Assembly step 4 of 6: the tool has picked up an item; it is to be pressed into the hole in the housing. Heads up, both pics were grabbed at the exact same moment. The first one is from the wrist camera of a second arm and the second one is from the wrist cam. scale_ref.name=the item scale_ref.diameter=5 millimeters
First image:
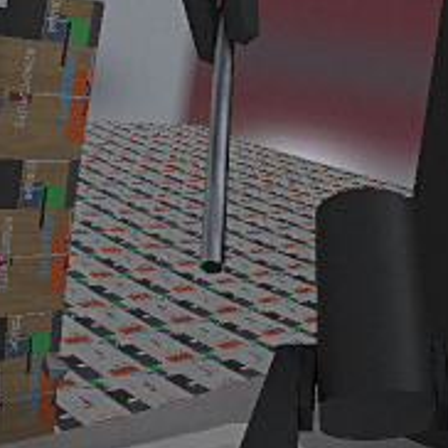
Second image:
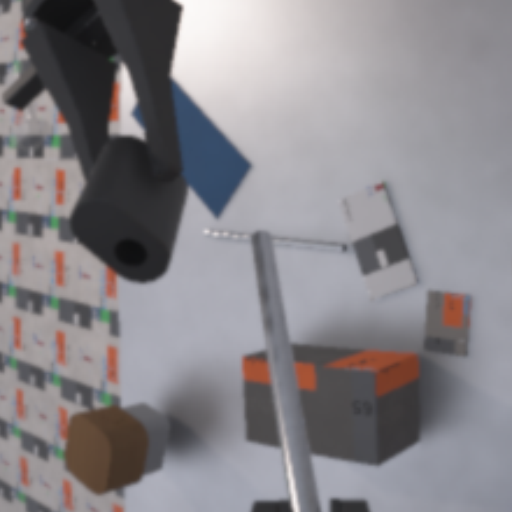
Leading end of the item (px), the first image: (211, 267)
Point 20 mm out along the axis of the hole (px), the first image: (359, 149)
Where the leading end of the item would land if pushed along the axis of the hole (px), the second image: (262, 231)
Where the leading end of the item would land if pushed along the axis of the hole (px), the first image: (211, 280)

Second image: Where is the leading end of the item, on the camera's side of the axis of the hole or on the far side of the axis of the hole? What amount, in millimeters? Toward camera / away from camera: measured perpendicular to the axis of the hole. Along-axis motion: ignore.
15 mm to the camera's side

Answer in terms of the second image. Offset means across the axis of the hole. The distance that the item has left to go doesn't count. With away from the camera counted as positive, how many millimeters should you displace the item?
15 mm

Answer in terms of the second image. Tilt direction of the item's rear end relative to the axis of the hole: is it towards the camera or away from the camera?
Away
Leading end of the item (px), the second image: (261, 238)
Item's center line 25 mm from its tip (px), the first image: (216, 175)
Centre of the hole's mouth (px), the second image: (130, 253)

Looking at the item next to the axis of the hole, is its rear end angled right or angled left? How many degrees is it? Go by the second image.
9 degrees right
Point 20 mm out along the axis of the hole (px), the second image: (114, 303)
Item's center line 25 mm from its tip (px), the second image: (273, 311)

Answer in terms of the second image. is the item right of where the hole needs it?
yes

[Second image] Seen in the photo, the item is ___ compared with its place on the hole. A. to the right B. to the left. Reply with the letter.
A
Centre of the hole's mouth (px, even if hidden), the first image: (364, 239)

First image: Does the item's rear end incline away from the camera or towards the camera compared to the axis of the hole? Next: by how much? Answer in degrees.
9 degrees away

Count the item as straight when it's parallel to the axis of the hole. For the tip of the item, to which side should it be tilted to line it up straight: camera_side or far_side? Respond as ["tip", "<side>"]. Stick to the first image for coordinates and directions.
["tip", "far_side"]
